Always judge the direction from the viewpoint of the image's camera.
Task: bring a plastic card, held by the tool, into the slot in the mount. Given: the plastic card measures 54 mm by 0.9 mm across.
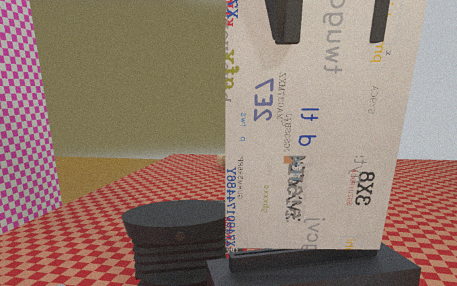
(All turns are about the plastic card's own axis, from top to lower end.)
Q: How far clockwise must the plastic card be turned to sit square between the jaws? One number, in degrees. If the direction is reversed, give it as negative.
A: -12.8
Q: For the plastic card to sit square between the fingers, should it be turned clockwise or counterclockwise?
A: Counterclockwise
